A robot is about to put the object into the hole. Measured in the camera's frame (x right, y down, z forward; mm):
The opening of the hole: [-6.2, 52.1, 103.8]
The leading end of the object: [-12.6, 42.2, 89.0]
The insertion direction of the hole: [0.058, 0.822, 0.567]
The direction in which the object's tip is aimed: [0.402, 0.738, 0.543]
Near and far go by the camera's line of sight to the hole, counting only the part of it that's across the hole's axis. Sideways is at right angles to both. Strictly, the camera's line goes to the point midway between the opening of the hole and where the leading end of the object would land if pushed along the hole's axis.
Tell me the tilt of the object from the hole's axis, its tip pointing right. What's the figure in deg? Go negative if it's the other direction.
20
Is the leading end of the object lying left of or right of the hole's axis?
left
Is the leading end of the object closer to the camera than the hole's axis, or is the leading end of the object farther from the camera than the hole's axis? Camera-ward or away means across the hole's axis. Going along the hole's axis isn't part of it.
closer
